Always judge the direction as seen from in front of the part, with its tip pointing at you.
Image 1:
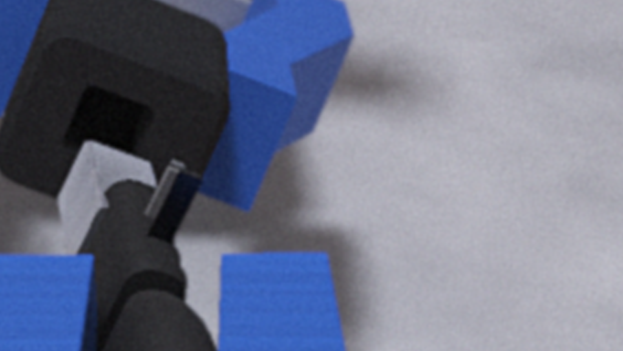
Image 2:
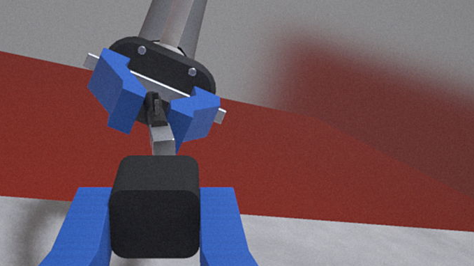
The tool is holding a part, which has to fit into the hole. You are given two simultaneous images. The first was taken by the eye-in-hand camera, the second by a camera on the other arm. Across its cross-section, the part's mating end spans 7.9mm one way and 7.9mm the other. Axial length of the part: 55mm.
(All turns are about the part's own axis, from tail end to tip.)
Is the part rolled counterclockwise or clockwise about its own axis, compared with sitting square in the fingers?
Counterclockwise
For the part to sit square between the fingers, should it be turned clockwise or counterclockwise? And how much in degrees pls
Clockwise, 27 deg
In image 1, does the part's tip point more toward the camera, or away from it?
Away
